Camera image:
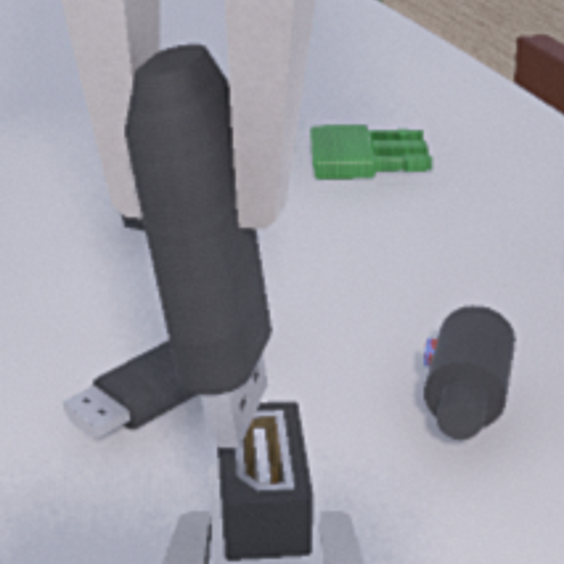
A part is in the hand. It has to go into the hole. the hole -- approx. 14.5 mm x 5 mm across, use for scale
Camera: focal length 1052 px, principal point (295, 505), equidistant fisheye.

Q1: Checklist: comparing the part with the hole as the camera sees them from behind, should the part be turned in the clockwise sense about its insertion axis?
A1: No
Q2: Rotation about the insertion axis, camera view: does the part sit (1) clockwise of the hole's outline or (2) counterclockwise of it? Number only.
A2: 1
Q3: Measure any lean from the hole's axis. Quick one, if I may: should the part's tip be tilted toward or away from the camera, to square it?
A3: Away
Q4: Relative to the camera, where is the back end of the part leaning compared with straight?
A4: Away from the camera
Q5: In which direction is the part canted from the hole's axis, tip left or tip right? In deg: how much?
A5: 7 deg right
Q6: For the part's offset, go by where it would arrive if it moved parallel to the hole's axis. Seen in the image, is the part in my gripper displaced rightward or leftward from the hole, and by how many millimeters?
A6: Leftward, 3 mm
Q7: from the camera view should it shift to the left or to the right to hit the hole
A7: to the right
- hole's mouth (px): (261, 449)
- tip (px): (237, 415)
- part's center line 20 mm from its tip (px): (212, 280)
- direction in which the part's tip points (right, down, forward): [0.12, 0.76, 0.64]
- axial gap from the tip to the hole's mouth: 6 mm
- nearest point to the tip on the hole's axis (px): (261, 415)
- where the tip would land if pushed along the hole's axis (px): (239, 450)
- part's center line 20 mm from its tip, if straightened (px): (233, 282)
